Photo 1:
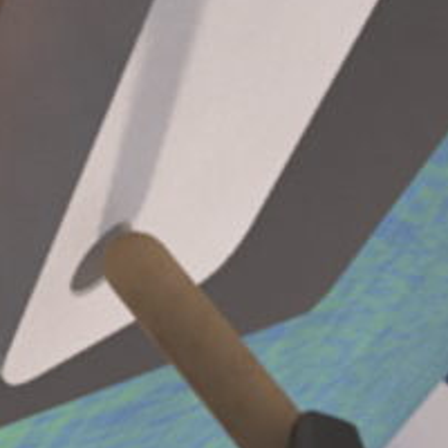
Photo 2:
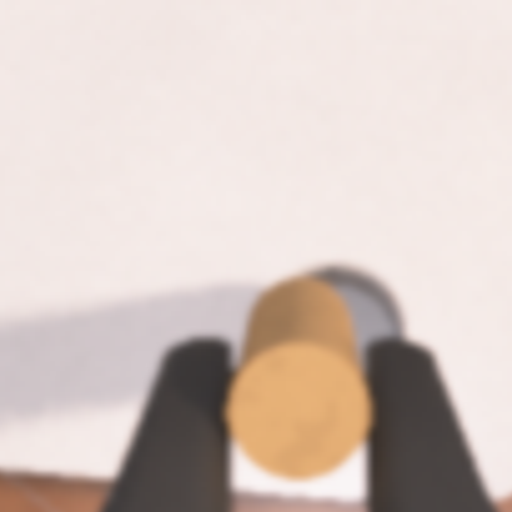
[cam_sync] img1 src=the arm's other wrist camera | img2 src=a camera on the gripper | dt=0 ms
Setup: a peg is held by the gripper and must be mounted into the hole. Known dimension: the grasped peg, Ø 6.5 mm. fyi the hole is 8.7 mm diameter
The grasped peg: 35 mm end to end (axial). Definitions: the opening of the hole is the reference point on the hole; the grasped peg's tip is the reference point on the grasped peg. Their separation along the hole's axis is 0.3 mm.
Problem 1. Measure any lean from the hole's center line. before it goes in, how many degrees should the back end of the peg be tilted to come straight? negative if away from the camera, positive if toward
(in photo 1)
-8°
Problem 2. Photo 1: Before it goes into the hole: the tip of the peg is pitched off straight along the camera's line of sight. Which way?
Away from the lens
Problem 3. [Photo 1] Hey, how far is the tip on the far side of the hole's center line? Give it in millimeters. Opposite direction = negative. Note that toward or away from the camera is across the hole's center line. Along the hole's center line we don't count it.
-1.0
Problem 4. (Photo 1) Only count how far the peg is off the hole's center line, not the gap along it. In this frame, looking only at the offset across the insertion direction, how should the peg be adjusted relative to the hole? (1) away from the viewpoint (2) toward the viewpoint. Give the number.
1
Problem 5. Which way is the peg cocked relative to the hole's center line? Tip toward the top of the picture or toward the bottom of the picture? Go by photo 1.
up
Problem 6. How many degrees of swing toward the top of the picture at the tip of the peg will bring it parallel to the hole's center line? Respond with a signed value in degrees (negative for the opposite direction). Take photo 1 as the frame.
-9
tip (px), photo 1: (117,242)
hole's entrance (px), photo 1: (104,258)
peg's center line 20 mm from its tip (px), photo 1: (243,398)
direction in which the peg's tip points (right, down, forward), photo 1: [-0.61, -0.76, 0.22]
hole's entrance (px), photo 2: (333,333)
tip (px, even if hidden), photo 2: (299,322)
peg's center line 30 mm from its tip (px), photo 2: (299,396)
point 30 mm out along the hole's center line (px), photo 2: (330,277)
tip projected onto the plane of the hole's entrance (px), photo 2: (299,323)
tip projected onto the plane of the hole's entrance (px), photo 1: (115,240)
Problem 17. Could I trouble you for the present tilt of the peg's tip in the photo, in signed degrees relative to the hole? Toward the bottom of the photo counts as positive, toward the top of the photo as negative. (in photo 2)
-12°
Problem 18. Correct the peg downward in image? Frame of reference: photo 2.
Yes
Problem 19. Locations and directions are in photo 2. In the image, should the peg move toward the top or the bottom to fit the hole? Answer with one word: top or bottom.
bottom
